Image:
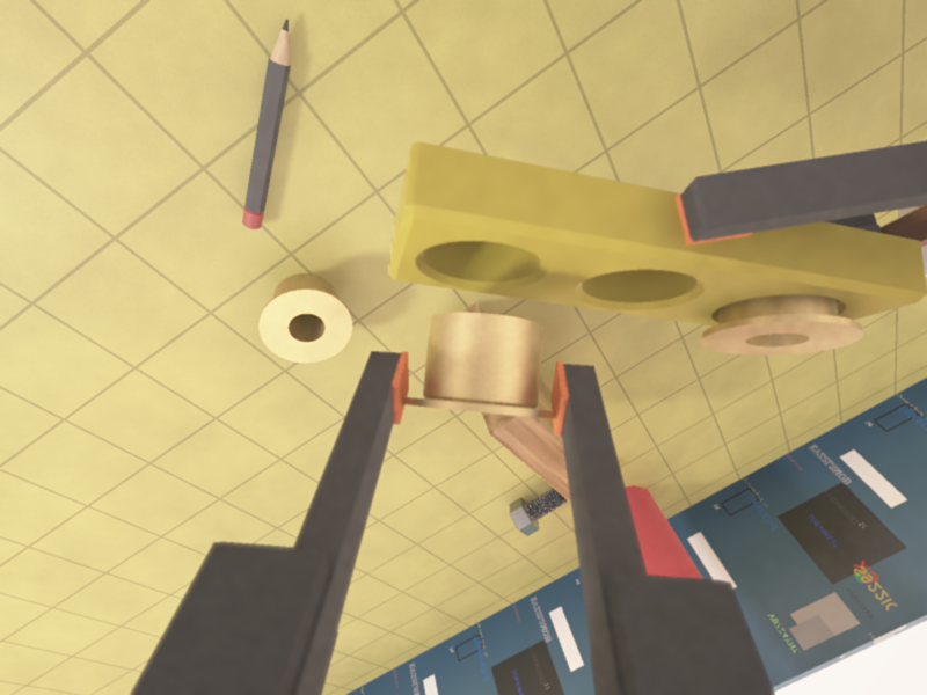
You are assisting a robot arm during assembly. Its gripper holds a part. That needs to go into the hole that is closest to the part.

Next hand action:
Tilt the part's back end 6.4° nearer to the camera, pivoting on its leading end. Shift the part 2.7 mm to the left and 6.8 mm nearer to the camera. Then slide it straight in.
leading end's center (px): (486, 323)
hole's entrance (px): (481, 268)
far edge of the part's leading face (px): (486, 331)
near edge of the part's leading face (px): (487, 313)
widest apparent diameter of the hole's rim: 118 px
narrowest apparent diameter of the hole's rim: 43 px
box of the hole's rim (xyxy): [422, 243, 540, 287]
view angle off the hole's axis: 68.8°
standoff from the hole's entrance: 13.8 mm
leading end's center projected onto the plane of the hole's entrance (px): (489, 277)
